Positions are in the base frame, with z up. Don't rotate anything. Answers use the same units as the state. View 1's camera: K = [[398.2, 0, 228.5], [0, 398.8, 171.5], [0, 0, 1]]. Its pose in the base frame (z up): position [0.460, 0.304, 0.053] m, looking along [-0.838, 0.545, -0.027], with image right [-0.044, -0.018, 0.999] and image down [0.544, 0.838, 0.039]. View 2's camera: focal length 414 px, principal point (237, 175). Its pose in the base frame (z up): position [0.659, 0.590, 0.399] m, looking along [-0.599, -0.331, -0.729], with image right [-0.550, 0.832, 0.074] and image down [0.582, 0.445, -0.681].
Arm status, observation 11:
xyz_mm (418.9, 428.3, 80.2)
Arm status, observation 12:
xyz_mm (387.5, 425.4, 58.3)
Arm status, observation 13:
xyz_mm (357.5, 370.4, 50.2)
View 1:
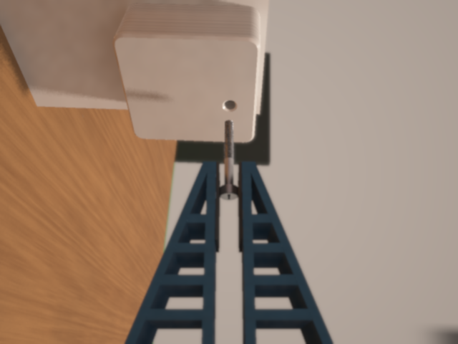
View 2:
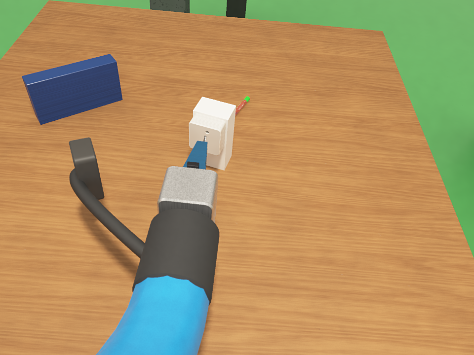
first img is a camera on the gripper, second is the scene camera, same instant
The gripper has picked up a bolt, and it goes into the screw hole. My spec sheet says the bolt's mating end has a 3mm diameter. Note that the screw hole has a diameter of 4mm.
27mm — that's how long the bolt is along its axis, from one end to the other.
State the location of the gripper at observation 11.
(418.9, 428.3, 80.2)
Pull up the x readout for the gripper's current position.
357.5 mm
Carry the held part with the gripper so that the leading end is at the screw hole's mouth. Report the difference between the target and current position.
(-7.3, -2.6, -0.1)
